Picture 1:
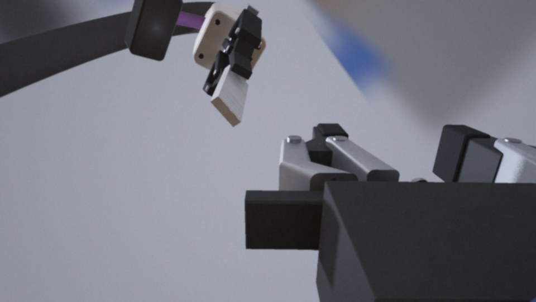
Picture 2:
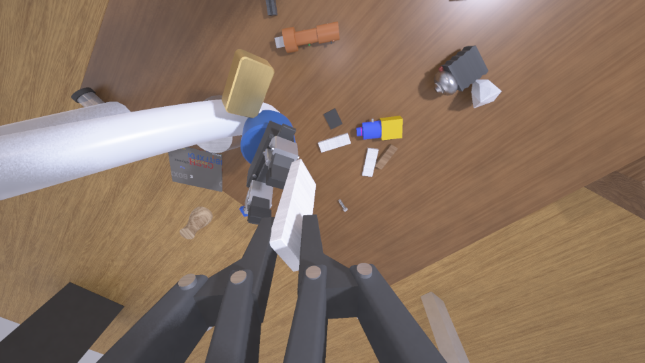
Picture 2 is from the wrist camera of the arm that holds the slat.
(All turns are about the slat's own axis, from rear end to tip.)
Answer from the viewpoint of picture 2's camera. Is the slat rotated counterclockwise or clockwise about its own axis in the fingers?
counterclockwise

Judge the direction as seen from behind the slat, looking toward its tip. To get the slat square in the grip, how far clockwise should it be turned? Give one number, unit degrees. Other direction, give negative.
22

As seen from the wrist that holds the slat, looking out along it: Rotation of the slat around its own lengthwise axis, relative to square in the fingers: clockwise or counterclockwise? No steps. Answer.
counterclockwise

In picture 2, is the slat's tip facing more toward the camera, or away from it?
away
